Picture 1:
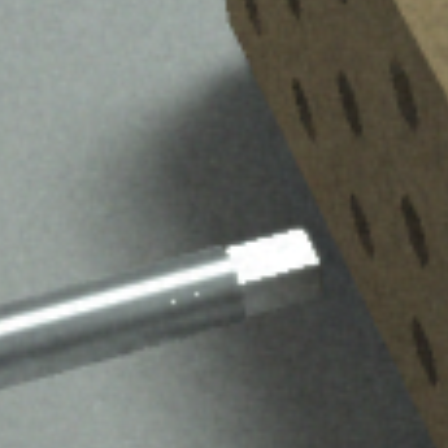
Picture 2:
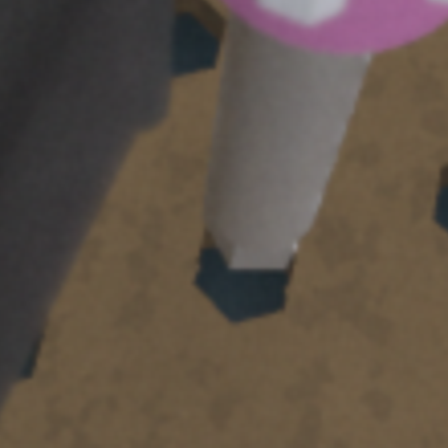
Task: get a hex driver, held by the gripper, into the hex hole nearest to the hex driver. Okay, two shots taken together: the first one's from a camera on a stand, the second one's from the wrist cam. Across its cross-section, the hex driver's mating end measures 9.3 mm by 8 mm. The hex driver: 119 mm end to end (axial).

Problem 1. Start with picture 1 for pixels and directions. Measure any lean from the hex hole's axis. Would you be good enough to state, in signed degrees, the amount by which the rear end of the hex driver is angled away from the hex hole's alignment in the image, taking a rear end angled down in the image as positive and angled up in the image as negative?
-2°

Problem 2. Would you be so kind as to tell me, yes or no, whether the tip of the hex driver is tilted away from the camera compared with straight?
Yes

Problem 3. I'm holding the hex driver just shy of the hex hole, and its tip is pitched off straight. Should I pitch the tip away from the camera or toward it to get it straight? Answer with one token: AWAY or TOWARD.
TOWARD

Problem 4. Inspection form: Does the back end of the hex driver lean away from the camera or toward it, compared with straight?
The back end leans 7° toward the camera.
